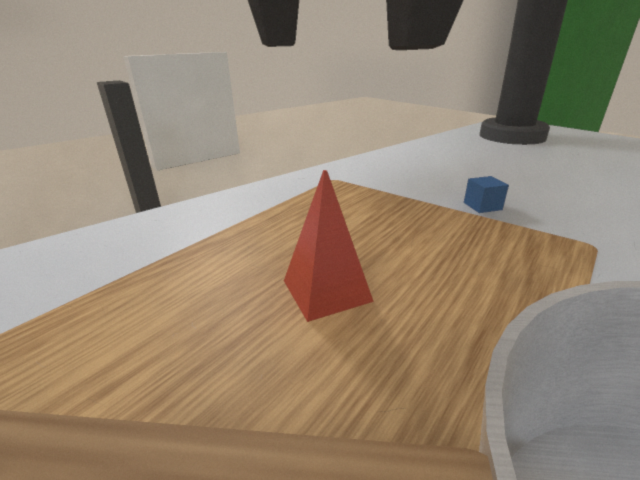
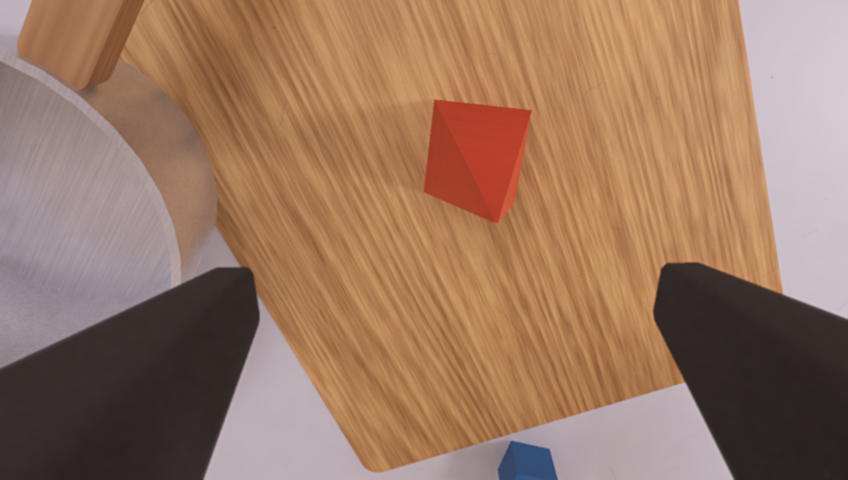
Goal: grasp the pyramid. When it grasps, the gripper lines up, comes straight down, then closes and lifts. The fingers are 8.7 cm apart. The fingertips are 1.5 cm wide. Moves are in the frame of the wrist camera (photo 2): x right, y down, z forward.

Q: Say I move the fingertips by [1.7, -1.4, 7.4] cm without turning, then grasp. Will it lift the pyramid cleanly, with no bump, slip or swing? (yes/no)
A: no

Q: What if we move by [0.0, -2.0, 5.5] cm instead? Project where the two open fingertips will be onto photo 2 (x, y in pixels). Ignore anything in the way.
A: [309, 215] and [583, 212]

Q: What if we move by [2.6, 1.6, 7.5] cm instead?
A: [394, 319] and [641, 317]

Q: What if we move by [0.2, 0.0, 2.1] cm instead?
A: [289, 286] and [628, 282]

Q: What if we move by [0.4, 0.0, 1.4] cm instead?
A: [292, 288] and [649, 285]

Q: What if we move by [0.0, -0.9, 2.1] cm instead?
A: [281, 251] and [622, 248]

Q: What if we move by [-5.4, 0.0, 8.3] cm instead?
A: [179, 272] and [415, 269]
